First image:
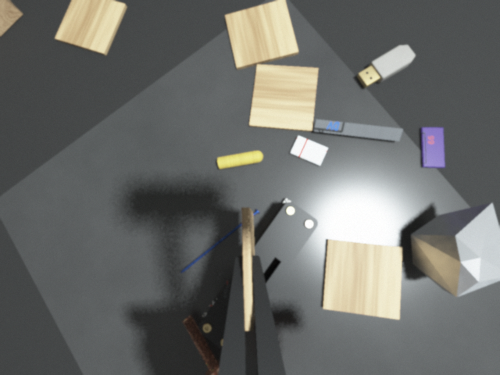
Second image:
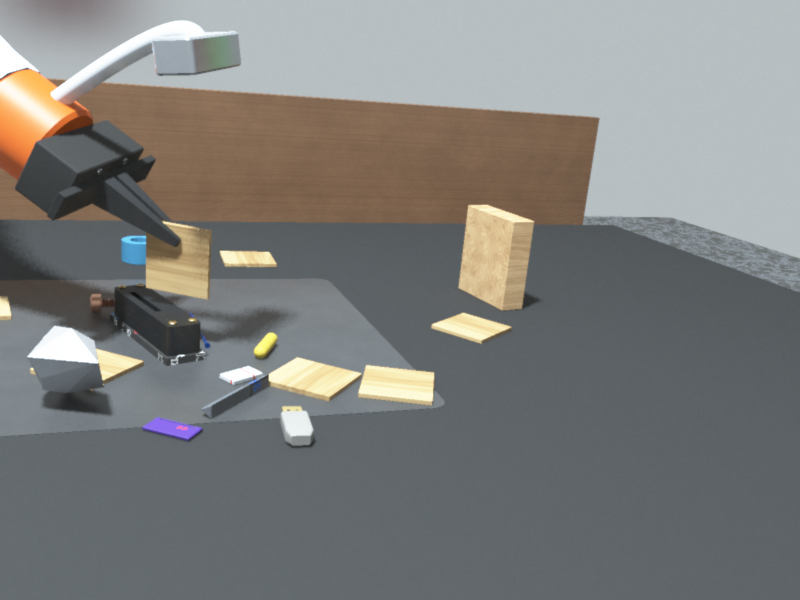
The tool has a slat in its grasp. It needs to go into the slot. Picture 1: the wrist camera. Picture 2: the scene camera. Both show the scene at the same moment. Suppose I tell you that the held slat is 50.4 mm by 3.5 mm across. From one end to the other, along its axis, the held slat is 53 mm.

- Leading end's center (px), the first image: (251, 252)
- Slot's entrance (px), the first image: (255, 291)
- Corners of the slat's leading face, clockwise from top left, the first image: (247, 212), (253, 212), (255, 294), (250, 294)
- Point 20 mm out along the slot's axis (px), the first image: (253, 301)
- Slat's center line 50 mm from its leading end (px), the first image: (247, 265)
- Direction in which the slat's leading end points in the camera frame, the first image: [0.05, 0.14, 0.99]
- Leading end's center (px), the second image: (177, 293)
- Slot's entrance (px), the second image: (144, 301)
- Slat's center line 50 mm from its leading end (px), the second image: (178, 228)
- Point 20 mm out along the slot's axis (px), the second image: (144, 276)
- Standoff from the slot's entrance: 10.7 mm
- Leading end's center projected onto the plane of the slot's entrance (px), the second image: (177, 306)
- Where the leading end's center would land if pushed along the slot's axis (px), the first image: (253, 250)
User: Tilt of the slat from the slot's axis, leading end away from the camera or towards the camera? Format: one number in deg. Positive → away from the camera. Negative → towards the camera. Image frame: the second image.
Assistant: +3.3
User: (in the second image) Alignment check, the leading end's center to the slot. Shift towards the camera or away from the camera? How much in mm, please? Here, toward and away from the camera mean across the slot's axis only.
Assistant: Away, 12.3 mm
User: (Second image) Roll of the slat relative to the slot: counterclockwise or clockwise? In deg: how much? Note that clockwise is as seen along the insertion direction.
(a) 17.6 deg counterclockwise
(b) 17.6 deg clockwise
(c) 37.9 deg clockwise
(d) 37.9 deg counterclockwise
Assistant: d
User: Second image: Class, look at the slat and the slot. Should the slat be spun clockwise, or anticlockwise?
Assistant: clockwise
